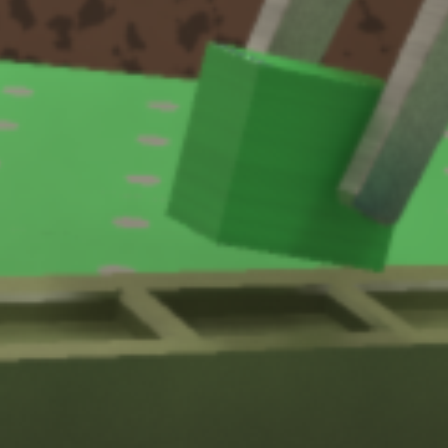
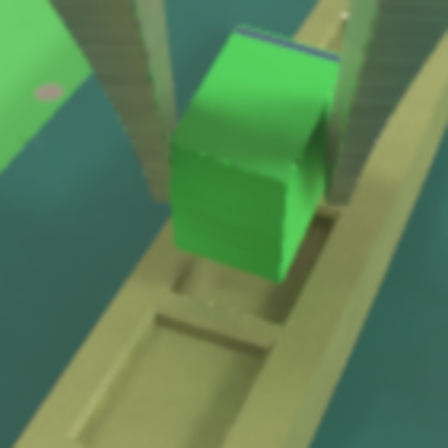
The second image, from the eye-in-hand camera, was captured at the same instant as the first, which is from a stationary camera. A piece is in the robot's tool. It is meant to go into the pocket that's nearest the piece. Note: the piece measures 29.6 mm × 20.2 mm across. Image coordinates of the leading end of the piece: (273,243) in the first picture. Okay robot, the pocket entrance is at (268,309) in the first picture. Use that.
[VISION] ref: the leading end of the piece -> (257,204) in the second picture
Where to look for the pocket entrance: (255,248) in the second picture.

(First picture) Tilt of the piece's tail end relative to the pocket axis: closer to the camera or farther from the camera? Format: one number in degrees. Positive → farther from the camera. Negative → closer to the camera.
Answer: 8
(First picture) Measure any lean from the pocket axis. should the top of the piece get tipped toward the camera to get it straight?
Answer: yes
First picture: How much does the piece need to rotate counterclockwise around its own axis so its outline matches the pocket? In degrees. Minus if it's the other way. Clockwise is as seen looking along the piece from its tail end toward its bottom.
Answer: 0
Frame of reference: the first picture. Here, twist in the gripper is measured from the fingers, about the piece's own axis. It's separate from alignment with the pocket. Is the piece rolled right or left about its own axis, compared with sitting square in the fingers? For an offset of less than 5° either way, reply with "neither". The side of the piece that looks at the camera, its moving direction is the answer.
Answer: left
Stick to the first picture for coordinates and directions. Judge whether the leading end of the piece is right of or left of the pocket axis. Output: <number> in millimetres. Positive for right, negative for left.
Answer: -0.3
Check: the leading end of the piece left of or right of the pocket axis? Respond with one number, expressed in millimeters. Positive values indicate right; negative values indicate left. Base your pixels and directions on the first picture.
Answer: -0.3
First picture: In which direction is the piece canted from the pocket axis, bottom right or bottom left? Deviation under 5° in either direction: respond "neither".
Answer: left
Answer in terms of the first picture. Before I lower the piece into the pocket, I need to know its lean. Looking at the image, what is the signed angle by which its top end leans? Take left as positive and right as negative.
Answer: -8°
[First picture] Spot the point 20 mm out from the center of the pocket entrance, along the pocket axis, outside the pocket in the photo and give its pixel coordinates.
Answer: (280,189)
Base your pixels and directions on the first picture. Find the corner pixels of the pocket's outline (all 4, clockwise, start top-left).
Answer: (153,291), (327,286), (385,328), (204,334)
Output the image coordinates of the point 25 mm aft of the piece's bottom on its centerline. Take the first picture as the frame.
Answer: (311,91)
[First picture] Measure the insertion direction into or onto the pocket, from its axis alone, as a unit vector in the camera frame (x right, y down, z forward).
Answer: [-0.07, 0.96, 0.27]
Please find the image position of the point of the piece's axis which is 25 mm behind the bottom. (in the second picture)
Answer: (260,112)
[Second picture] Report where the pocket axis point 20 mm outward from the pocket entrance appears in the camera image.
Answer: (258,167)
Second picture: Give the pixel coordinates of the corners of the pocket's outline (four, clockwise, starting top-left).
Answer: (233,185), (335,213), (280,320), (169,286)
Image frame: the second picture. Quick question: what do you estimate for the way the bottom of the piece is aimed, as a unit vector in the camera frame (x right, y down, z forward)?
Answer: [-0.01, 0.62, 0.79]
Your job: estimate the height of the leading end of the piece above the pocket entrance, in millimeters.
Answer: 11.0 mm
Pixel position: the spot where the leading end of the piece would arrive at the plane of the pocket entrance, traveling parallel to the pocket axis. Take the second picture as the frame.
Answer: (256,247)
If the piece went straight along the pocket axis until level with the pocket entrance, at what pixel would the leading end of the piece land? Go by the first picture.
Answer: (266,309)
